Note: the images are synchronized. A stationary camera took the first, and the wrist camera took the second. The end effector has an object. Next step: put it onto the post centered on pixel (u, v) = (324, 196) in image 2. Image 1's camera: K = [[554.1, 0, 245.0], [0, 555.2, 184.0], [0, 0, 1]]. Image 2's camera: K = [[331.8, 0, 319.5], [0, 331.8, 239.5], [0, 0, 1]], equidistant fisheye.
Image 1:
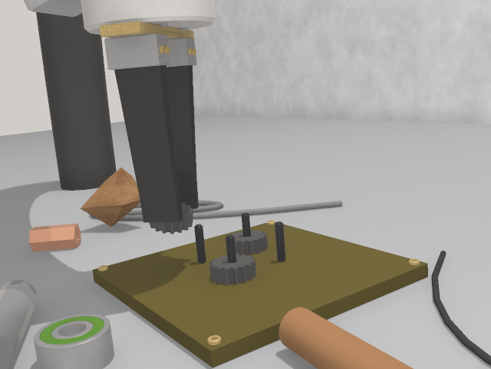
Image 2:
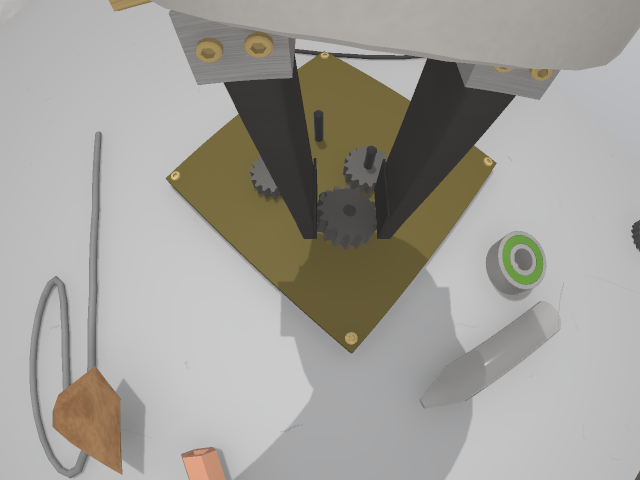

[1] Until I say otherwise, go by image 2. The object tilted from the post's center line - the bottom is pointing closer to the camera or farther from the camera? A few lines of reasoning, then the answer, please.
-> Bottom at [344, 222]
10 mm back along its center line: [349, 210]
If it were straight, that would be at [345, 213]
The difference has a component of 4.2 px farther from the camera
At about 2.15 px/mm, that's 4.2 / 2.15 = 2.0 mm
Its upper end leans asin(2.0 / 10) = 12° that way, so its bottom points closer to the camera
Final answer: closer
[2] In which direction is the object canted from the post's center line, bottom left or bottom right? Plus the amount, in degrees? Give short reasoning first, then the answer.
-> Bottom at [344, 222]
10 mm back along its center line: [349, 210]
If it were straight, that would be at [345, 213]
The difference has a component of 4.1 px right
At about 2.36 px/mm, that's 4.1 / 2.36 = 1.7 mm
Its upper end leans asin(1.7 / 10) = 10° that way, so its bottom points left
Final answer: 10 degrees left
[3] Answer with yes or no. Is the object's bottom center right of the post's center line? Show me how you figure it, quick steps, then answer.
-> Bottom at [344, 222], post at [324, 196]
Gap along the axis ≈ 3.8 mm
Pushed straight on, it lands at [343, 225]
Its miss has a component of 21.1 px right
Scale that way ≈ 2.13 px/mm
Offset = 21.1 / 2.13 = 9.9 mm
Final answer: yes
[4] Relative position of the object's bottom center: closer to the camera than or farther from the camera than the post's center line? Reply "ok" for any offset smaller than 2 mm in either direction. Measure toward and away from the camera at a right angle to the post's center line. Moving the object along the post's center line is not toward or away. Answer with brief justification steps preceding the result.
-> Image 2: bottom at [344, 222], post at [324, 196]
Image 1: bottom at [171, 223], post at [198, 224]
Let g be the gap along the axis, d the offset away from image 2's camera, and s the offset to the right in image 2
s ≈ 9.9 mm
In image 2 it looks -11.8 mm out along the axis: 0.45 g + 0.89 d - 0.06 s = -11.8
In image 1 it looks 2.9 mm out along the axis: 0.97 g - 0.1 d - 0.23 s = 2.9
Solving: g = 3.8 mm, d = -14.5 mm
Final answer: closer
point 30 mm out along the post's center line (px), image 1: [193, 179]
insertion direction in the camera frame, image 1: [0.08, 0.98, 0.19]
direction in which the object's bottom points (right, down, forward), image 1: [-0.05, 0.91, 0.41]
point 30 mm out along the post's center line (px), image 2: [324, 162]
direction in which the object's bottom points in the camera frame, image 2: [-0.18, 0.49, 0.85]
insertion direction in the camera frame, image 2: [0.01, 0.33, 0.94]
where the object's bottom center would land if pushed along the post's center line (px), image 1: [171, 229]
